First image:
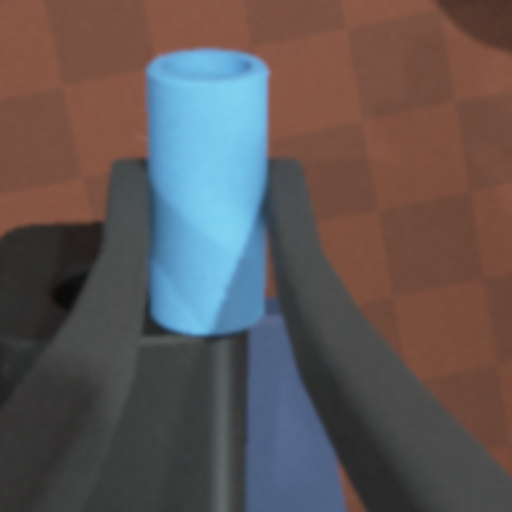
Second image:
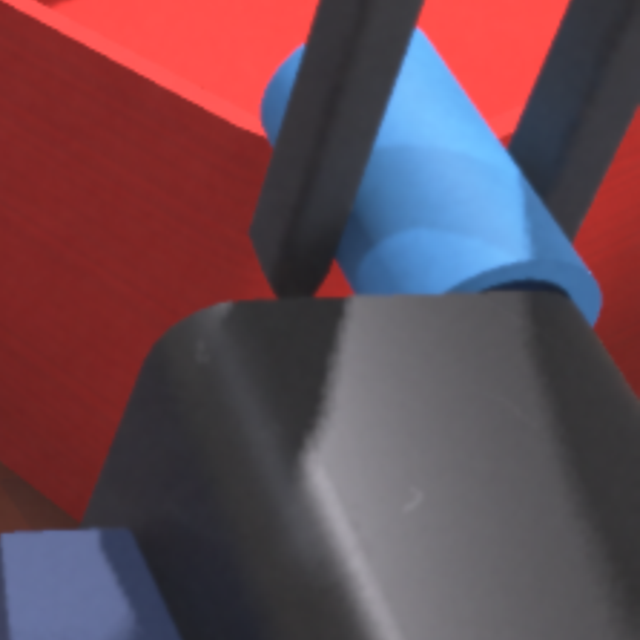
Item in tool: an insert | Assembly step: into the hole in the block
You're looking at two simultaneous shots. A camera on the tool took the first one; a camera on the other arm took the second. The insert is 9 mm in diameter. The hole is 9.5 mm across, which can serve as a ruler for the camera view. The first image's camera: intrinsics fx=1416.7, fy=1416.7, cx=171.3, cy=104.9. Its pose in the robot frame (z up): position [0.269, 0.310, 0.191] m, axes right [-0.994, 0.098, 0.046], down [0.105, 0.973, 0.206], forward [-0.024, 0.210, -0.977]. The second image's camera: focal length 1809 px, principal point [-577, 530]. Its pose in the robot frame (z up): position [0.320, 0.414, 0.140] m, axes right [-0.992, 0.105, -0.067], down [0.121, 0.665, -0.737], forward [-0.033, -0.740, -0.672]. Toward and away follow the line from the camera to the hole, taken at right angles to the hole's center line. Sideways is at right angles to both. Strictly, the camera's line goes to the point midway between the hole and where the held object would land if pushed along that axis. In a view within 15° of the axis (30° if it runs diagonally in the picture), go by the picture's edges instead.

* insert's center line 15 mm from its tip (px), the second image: [378, 141]
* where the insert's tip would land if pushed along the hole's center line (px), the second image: [502, 341]
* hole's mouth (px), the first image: [110, 287]
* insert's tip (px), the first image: [207, 308]
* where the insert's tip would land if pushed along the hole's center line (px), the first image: [207, 315]
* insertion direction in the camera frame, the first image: [0.00, 0.95, 0.33]
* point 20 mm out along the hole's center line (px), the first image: [107, 55]
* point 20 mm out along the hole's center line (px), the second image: [187, 173]

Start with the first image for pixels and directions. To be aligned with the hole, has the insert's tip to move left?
yes

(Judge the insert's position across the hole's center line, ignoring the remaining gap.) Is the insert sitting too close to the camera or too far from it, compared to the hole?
Too close
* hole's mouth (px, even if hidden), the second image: [305, 427]
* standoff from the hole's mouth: 0.06 cm
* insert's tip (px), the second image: [497, 332]
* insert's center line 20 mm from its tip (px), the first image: [207, 65]
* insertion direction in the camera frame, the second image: [0.02, 0.76, -0.65]

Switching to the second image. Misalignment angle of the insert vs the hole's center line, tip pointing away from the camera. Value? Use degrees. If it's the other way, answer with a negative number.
-1
